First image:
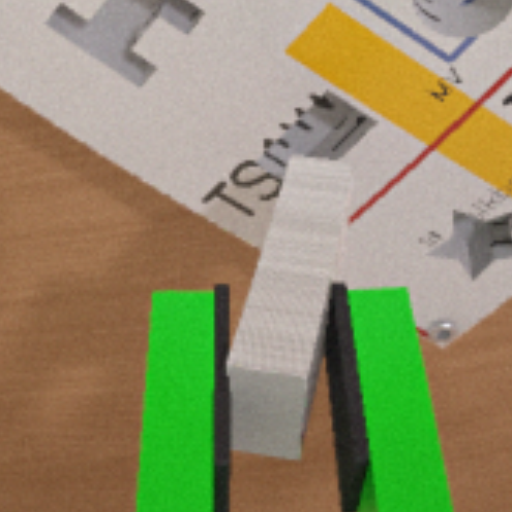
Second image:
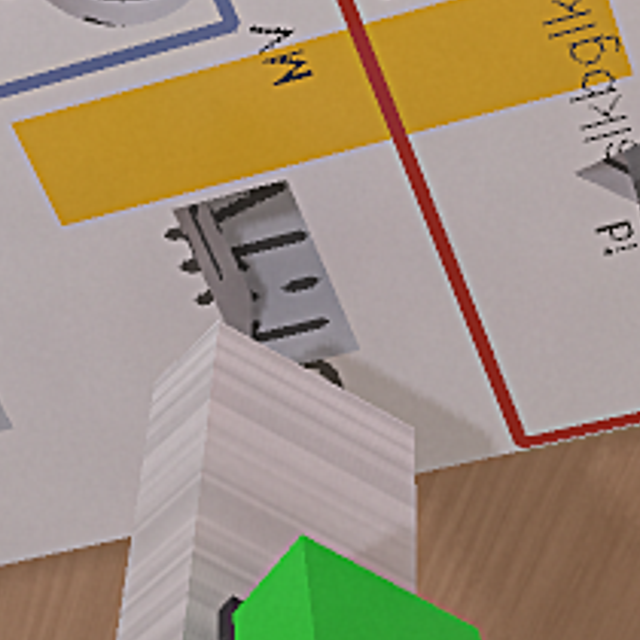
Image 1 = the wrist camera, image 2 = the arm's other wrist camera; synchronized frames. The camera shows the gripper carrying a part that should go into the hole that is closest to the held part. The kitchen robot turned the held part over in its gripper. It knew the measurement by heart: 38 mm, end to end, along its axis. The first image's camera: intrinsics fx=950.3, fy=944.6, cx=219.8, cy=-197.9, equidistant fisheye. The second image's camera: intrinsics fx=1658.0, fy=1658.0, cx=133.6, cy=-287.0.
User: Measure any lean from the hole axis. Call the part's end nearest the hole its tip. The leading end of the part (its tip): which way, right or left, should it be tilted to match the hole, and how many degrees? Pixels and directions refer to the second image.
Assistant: Left, 4°
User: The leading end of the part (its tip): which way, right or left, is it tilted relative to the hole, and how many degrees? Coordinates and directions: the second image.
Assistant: Right, 4°
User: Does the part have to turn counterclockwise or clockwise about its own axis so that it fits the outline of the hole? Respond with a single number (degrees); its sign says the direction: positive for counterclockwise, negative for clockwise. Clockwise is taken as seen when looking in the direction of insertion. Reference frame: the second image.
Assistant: -36
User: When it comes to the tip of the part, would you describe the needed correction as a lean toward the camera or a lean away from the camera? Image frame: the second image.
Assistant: Away
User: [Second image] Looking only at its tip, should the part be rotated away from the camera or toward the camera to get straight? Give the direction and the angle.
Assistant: Away from the camera, 6°
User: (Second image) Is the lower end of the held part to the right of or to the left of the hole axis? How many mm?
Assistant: right, 1 mm
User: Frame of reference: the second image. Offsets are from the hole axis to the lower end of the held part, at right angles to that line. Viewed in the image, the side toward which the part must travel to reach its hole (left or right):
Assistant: Left
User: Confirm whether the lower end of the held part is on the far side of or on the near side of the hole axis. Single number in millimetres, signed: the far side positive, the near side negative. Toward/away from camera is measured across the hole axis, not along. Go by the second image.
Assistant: 0
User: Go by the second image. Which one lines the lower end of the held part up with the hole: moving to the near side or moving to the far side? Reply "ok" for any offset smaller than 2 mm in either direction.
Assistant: ok
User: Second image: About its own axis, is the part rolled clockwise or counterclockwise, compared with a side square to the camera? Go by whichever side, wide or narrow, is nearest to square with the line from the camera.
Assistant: clockwise
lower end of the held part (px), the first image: [319, 204]
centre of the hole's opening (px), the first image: [314, 143]
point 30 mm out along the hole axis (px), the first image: [306, 284]
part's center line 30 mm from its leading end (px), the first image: [278, 366]
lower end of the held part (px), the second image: [283, 404]
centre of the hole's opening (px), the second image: [267, 280]
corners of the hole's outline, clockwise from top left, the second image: [172, 209], [286, 179], [360, 350], [250, 376]
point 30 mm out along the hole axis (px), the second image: [266, 609]
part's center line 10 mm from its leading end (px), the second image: [275, 528]
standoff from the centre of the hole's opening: 13 mm
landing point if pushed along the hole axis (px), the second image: [283, 276]
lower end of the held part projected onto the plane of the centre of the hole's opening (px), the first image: [321, 147]
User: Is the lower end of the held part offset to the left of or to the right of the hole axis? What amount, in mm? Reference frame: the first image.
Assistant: right, 1 mm
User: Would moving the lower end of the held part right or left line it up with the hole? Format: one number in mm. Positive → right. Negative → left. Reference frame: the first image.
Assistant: -1
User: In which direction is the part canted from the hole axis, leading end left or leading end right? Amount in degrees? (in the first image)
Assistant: right, 7 degrees
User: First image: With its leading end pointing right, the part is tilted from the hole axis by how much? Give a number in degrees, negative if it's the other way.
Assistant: 7
